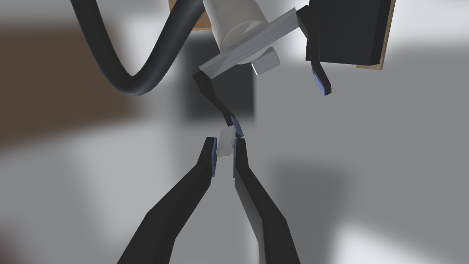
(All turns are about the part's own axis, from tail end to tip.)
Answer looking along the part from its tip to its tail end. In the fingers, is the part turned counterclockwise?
no

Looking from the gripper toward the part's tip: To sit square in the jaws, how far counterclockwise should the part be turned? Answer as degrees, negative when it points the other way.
-25

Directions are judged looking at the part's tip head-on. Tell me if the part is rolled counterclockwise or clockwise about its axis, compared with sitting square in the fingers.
clockwise

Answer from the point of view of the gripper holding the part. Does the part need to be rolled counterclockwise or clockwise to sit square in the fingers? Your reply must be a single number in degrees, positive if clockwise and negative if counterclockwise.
25
